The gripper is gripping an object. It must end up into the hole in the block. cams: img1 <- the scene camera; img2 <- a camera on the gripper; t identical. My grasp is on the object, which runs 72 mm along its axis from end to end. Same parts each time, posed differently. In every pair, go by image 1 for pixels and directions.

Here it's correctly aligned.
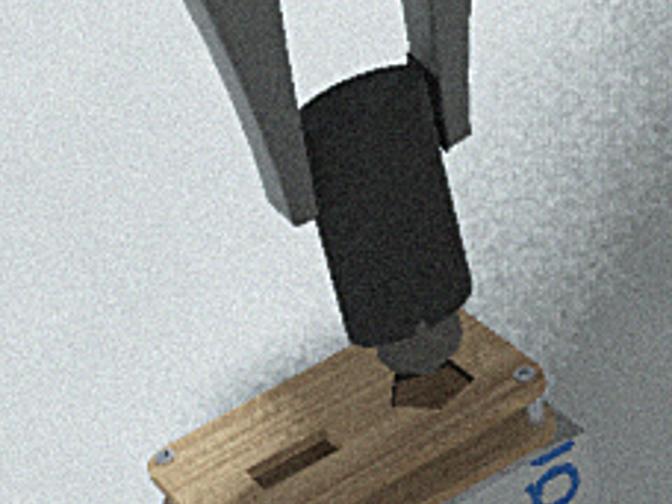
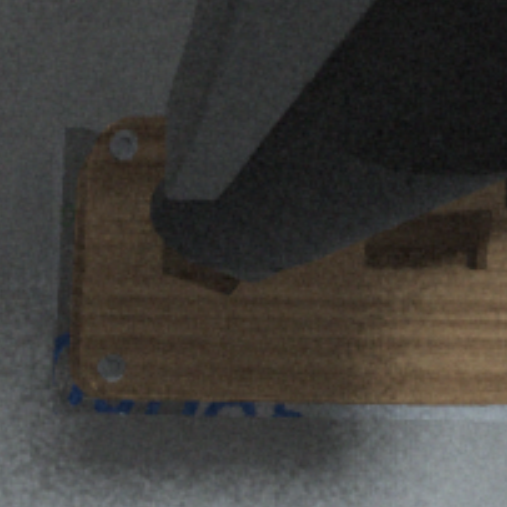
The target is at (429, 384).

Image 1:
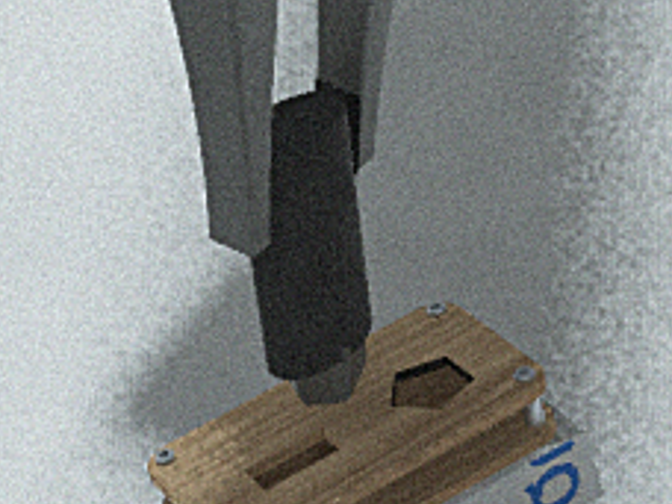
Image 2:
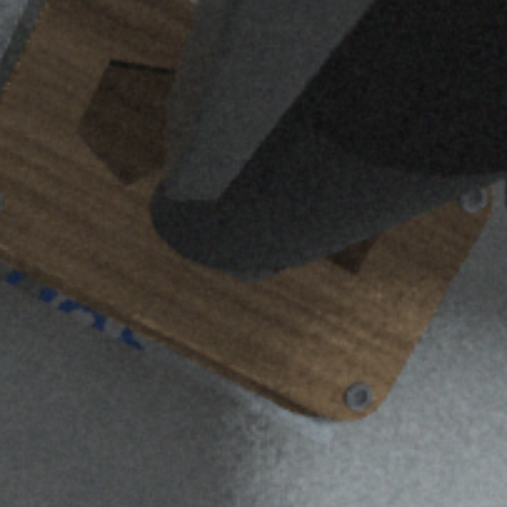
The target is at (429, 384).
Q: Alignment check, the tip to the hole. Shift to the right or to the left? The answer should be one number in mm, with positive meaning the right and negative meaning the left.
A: 23.9
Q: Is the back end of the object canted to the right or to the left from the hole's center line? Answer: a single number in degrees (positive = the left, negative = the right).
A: -7
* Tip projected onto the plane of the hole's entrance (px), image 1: (332, 408)
